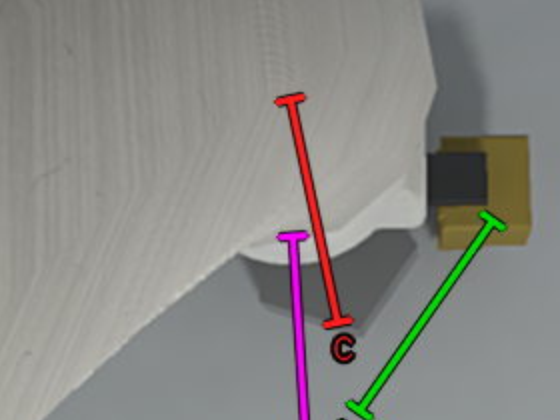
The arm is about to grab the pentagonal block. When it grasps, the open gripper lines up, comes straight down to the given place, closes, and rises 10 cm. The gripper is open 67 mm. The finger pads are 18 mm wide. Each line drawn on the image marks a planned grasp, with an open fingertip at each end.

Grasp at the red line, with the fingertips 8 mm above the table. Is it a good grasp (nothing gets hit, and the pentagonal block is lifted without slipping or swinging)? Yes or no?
No
